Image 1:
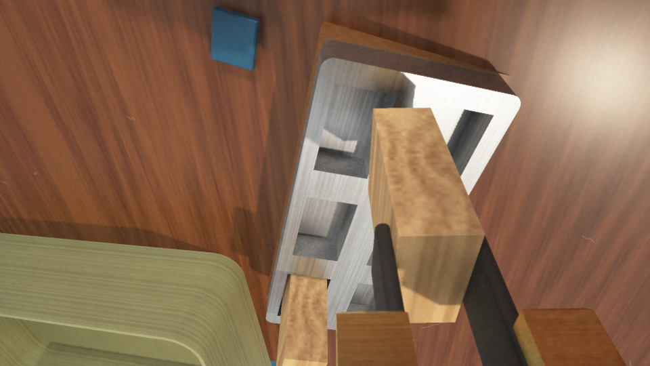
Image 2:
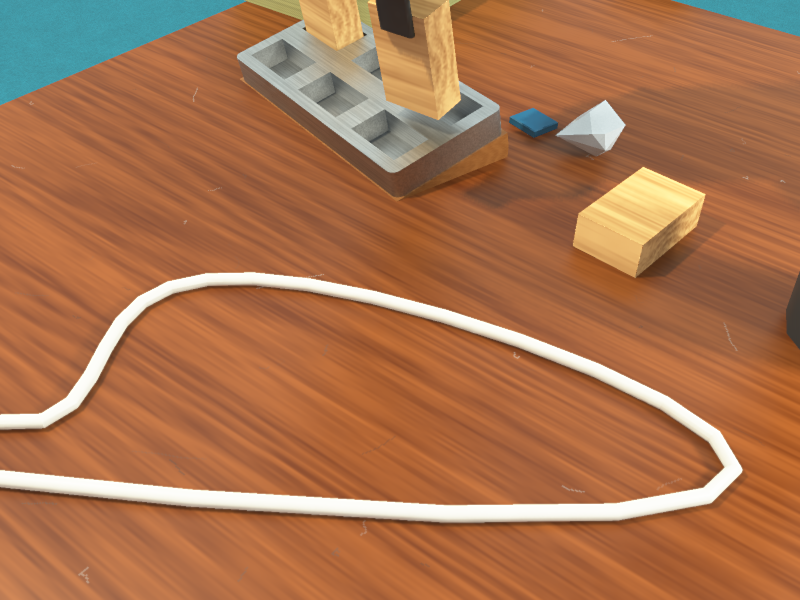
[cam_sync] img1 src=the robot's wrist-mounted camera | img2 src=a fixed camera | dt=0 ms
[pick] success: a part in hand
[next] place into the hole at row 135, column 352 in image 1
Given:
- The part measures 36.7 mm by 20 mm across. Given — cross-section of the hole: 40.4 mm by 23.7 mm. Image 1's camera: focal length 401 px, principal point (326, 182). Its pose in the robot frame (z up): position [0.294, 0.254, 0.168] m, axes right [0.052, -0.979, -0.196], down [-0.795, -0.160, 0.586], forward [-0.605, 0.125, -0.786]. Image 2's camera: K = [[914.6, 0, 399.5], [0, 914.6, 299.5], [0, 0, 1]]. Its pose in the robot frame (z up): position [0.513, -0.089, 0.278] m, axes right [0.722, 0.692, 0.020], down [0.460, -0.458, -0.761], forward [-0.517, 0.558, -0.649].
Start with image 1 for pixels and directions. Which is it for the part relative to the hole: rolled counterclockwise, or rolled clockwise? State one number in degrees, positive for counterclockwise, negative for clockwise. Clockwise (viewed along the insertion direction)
13
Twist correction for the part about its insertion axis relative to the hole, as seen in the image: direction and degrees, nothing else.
clockwise 13°
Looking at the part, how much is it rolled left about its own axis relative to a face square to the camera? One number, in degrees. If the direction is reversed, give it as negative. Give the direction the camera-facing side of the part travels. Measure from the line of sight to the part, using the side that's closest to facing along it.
-17
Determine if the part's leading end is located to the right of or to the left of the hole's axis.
right
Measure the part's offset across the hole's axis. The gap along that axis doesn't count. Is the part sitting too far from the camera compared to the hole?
Yes
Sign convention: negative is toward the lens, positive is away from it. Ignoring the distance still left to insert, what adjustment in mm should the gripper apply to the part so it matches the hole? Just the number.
-3.8
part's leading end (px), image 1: (396, 151)
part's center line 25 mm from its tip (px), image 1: (407, 194)
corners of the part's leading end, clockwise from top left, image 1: (373, 108), (430, 107), (417, 188), (367, 189)
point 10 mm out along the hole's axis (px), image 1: (354, 149)
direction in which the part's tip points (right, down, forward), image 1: [-0.01, -0.63, 0.77]
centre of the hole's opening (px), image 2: (444, 101)
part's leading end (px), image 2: (423, 100)
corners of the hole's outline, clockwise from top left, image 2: (406, 96), (438, 78), (483, 106), (450, 126)
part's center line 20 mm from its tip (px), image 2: (418, 69)
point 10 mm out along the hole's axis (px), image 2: (442, 86)
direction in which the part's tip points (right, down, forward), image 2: [0.15, 0.67, 0.73]
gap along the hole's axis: 10.9 mm
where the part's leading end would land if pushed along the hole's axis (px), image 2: (425, 116)
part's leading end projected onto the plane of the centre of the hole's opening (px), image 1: (392, 135)
